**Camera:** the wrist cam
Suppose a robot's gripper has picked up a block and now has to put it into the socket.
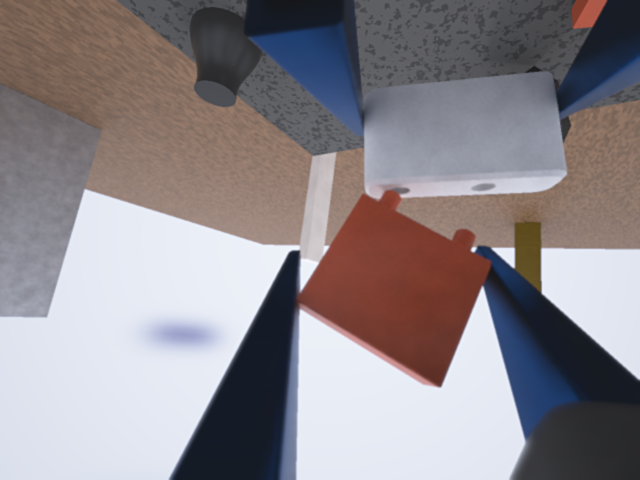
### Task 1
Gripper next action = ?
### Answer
Swing the block's back end 24° right and 21° away from the camera, pivoting on its leading end. Roll it 10° counterclockwise, as seen from its back end. Move the block 3.8 mm right. Then guide it straight in.

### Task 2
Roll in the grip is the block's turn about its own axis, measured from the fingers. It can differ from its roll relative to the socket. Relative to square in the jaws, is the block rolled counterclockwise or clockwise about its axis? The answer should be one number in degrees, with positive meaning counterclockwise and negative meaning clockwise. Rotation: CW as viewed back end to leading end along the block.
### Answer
-4

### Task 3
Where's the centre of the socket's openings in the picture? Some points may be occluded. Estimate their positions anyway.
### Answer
[440, 189]

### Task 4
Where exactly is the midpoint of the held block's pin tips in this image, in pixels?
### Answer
[429, 214]

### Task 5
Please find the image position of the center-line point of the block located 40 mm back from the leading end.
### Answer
[372, 323]

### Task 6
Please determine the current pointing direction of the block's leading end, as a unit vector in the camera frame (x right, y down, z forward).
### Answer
[0.51, -0.79, 0.34]

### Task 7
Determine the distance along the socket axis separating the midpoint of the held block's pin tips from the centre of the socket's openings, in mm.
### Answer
8.0 mm

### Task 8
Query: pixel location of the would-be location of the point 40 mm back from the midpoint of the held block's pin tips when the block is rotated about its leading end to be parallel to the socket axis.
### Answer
[435, 343]

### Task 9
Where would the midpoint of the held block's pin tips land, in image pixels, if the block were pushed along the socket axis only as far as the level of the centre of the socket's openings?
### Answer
[428, 190]
